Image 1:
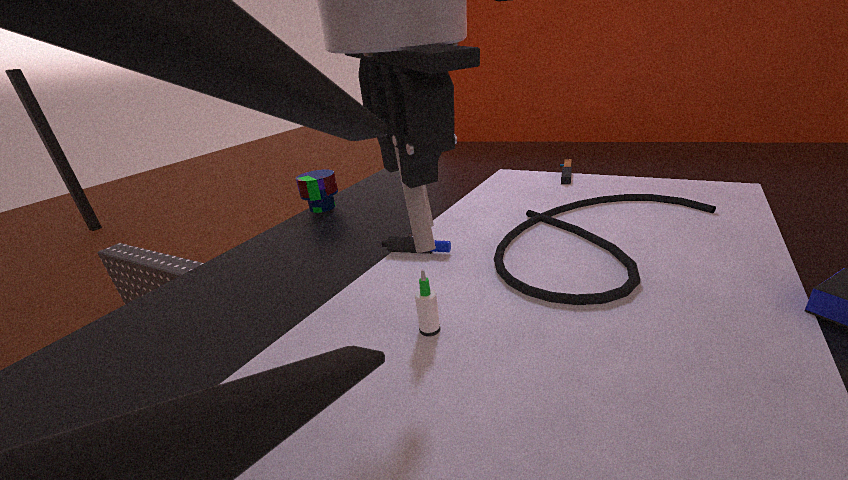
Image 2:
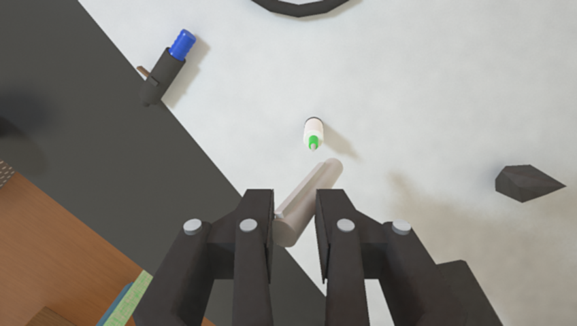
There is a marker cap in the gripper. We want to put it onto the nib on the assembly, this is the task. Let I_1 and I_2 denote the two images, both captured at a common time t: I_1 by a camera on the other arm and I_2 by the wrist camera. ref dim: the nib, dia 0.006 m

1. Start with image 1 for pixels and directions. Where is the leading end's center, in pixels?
(426, 250)

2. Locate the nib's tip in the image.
(422, 270)

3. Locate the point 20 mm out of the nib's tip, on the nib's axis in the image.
(418, 237)

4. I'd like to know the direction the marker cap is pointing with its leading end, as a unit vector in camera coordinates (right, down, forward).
[0.20, 0.97, 0.10]

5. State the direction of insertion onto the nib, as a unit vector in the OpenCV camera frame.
[0.10, 0.89, 0.43]

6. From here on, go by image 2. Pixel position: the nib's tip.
(313, 150)

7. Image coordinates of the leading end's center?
(333, 167)

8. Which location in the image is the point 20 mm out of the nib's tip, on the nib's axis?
(312, 167)

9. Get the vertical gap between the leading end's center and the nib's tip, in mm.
16.9 mm

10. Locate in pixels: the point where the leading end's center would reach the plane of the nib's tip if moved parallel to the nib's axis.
(331, 152)

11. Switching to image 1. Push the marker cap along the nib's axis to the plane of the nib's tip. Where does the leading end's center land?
(429, 278)

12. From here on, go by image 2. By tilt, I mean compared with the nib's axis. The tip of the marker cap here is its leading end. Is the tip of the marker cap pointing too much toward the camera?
No

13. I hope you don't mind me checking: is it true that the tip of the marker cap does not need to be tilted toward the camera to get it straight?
No

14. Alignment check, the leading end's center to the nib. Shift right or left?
left

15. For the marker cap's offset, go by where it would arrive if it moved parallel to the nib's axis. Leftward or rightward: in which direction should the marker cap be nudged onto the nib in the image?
Leftward

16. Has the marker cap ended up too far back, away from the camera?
Yes

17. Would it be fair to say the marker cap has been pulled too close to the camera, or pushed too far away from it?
pushed

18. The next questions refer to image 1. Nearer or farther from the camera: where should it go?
farther

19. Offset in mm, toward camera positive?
9.5 mm
